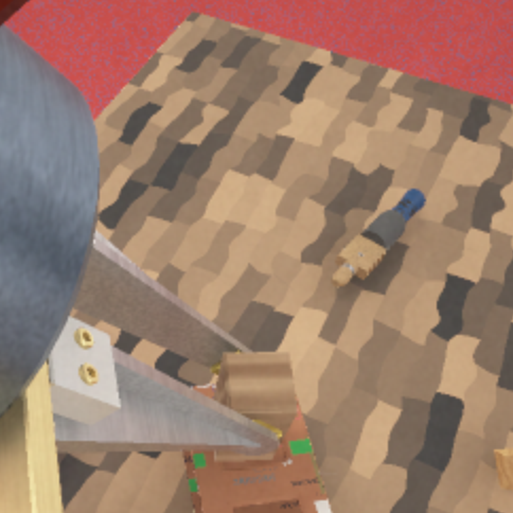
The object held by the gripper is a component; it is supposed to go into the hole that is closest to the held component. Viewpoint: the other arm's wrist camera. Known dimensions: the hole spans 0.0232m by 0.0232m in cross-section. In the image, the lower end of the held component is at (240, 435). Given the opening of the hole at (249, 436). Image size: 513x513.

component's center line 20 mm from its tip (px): (249, 411)
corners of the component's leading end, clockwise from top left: (213, 412), (263, 411), (268, 458), (216, 459)
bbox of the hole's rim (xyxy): [211, 405, 287, 469]
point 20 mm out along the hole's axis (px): (257, 408)
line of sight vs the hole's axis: 29.8°
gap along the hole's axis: 4 mm
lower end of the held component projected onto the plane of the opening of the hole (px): (238, 440)
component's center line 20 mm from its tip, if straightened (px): (248, 405)
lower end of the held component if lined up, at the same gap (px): (250, 430)
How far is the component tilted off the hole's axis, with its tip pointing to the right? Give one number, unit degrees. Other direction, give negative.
-2.2
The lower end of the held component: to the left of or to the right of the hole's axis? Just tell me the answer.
left
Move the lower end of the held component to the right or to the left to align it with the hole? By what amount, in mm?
right, 3 mm
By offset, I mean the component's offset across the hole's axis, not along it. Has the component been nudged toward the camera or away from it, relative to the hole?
Toward it
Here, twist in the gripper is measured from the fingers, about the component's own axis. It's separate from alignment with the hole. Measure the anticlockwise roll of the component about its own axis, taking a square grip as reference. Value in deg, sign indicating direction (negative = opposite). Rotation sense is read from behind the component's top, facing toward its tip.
-7.3
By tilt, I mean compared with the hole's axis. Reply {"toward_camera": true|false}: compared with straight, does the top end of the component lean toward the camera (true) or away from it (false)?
{"toward_camera": true}
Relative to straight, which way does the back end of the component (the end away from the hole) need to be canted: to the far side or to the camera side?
Far side
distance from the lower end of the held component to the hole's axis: 4 mm
